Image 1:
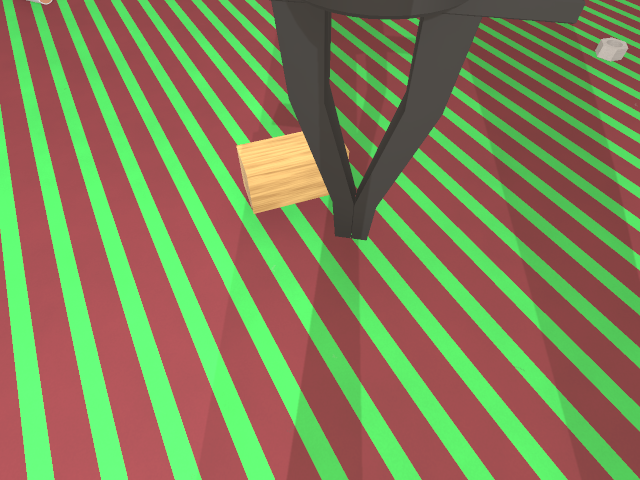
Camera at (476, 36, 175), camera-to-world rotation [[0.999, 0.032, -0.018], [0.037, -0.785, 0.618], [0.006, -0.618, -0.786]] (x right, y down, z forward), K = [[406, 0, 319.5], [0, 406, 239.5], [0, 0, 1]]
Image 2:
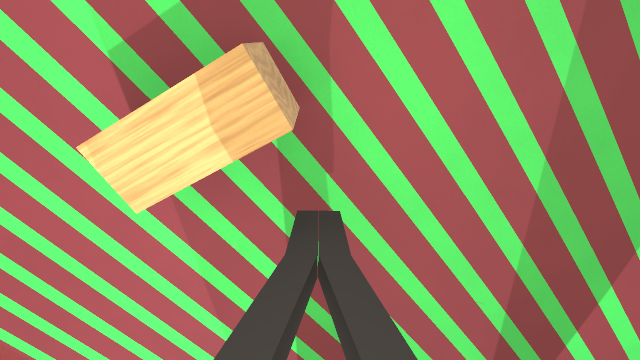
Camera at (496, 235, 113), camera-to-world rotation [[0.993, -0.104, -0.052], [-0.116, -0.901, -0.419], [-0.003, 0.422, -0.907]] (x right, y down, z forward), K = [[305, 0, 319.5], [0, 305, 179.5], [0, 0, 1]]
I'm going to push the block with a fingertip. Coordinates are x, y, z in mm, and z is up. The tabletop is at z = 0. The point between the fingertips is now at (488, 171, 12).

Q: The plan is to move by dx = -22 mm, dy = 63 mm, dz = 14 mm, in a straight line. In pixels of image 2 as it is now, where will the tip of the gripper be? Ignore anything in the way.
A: (207, 57)

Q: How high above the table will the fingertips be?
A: 27 mm

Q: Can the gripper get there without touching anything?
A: No

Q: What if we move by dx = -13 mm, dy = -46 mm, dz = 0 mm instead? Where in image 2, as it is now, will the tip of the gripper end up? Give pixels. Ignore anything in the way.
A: (302, 308)

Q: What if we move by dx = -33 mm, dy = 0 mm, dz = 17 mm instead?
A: (221, 258)

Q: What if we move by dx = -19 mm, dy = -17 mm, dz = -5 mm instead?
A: (280, 253)

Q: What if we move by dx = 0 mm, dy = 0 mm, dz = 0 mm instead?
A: (318, 221)
